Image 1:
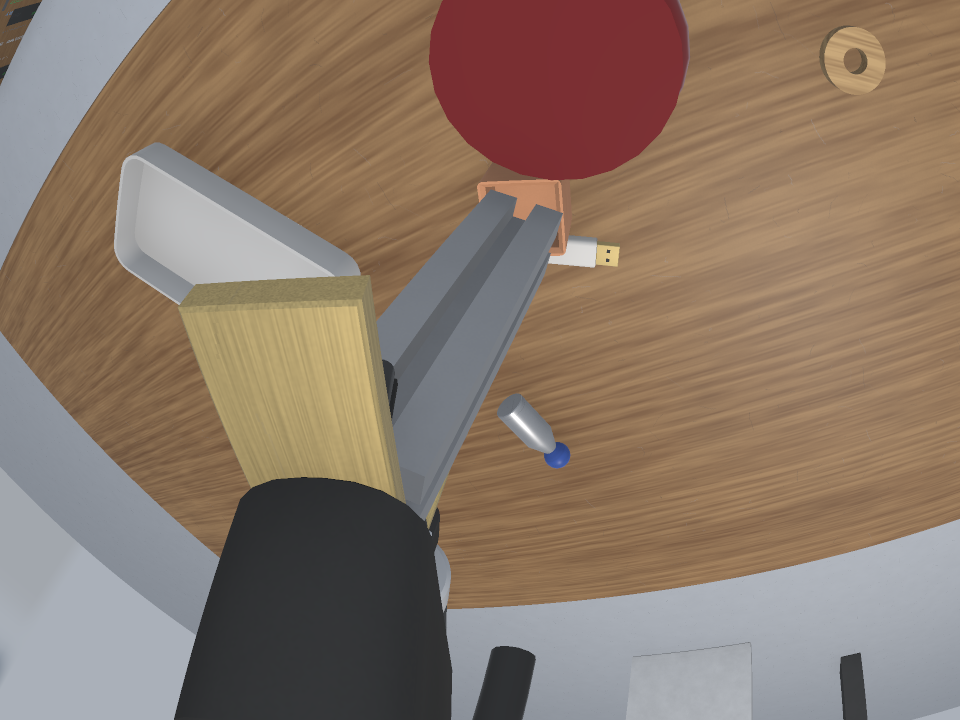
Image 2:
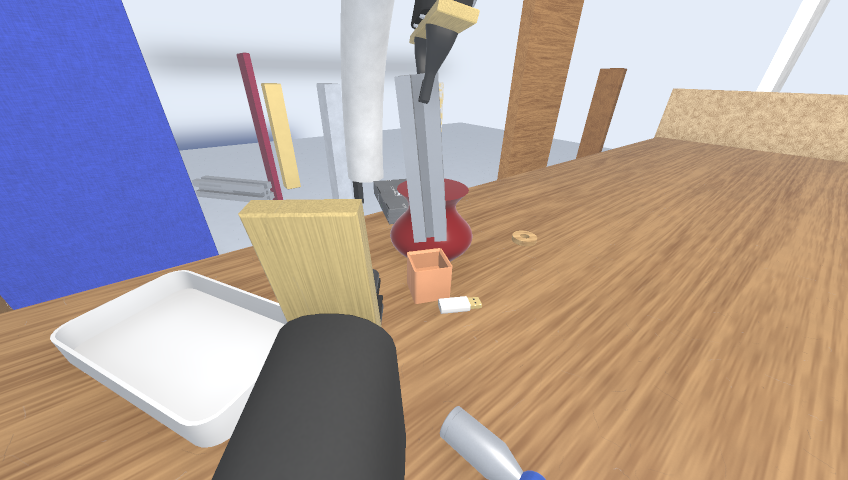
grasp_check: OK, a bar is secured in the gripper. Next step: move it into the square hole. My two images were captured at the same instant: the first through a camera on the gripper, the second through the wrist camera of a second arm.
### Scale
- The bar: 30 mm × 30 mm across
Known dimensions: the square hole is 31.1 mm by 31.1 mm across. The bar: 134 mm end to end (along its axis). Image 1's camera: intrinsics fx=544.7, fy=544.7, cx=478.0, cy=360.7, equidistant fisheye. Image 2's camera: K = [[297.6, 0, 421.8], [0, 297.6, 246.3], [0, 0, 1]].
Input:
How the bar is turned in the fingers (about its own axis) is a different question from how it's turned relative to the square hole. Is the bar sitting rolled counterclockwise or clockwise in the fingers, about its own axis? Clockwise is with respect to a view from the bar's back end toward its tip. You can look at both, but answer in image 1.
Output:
clockwise

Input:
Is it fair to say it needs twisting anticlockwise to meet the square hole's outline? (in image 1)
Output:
Yes

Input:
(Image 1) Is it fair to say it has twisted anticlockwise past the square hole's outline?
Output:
No

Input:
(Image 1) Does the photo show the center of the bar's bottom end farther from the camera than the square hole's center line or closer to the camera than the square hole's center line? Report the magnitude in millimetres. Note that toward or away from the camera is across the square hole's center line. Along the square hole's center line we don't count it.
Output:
closer, 5.7 mm

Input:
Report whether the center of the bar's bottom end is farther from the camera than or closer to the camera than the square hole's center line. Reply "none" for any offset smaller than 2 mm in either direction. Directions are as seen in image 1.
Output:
closer

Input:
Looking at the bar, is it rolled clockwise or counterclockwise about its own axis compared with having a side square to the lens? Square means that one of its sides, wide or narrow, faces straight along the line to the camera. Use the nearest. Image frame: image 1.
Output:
counterclockwise

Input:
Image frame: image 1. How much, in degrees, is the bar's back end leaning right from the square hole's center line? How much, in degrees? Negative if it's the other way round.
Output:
-6

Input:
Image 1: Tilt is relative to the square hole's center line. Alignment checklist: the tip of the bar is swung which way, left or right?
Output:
right

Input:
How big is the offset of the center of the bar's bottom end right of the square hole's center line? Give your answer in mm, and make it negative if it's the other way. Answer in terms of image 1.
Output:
0.6

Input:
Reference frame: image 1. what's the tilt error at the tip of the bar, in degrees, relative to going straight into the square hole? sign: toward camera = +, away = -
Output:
+2°

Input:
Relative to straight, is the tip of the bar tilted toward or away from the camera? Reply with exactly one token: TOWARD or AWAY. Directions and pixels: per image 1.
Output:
TOWARD
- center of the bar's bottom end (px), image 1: (518, 233)
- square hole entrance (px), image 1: (522, 219)
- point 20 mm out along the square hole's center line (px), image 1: (514, 238)
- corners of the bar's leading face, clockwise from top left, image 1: (490, 189), (563, 213), (544, 275), (477, 252)
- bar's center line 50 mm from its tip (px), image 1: (478, 295)
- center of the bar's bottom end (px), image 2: (431, 233)
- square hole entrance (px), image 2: (428, 259)
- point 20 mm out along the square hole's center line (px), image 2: (429, 241)
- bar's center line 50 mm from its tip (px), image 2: (426, 183)
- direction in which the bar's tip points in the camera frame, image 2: [0.09, 0.85, 0.51]
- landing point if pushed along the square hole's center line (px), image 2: (430, 256)
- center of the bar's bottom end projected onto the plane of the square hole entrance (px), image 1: (527, 209)
